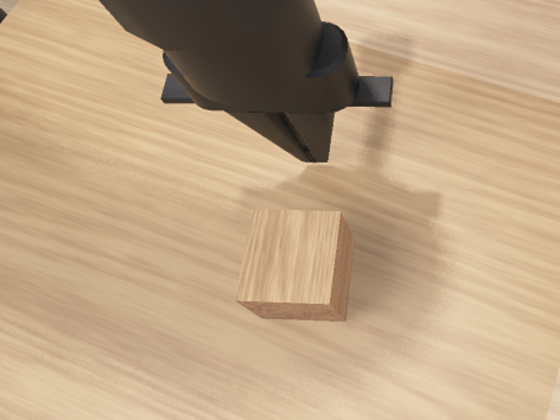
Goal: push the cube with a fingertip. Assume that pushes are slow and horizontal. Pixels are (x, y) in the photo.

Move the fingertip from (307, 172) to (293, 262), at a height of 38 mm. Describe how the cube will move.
It slides along with almost no turn.
